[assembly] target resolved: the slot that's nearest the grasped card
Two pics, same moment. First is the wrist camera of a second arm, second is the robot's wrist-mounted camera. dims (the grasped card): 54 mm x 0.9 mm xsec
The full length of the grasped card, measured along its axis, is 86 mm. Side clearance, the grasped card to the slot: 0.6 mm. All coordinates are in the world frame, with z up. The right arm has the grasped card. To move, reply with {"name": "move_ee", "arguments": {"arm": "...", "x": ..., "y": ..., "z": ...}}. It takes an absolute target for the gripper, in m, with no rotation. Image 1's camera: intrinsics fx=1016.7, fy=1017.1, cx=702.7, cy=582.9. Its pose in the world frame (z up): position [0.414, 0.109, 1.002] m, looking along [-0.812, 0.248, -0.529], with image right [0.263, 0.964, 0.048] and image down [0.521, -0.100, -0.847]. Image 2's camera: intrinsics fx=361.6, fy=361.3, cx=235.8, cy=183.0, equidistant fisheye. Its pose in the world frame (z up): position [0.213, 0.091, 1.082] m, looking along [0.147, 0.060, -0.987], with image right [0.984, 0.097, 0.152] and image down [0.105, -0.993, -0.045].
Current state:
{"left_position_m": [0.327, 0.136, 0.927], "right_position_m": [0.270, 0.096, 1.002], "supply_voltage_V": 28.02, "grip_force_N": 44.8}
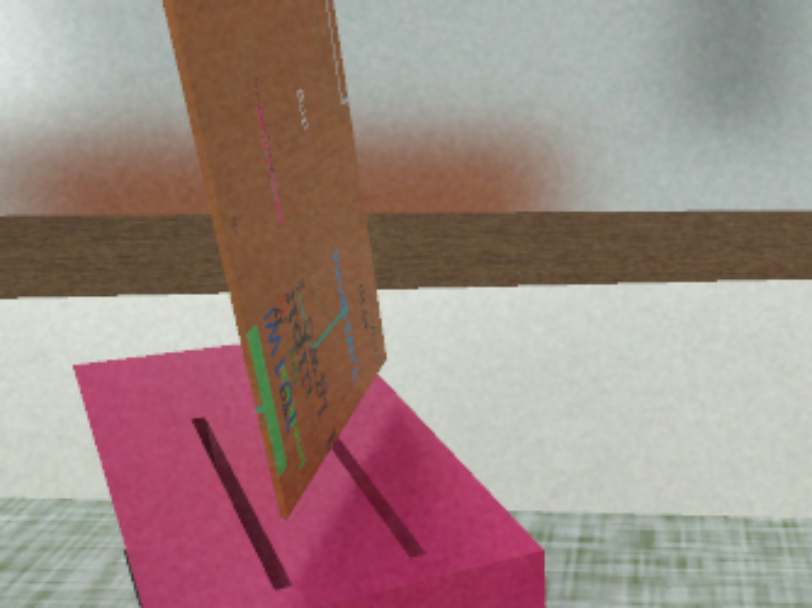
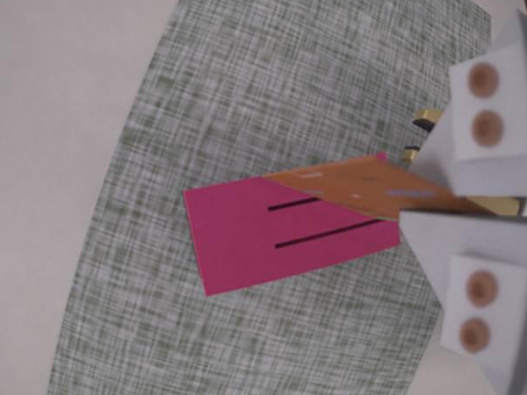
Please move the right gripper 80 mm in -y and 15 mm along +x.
{"name": "move_ee", "arguments": {"arm": "right", "x": 0.285, "y": 0.016, "z": 1.002}}
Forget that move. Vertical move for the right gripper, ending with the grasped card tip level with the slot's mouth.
{"name": "move_ee", "arguments": {"arm": "right", "x": 0.270, "y": 0.096, "z": 0.998}}
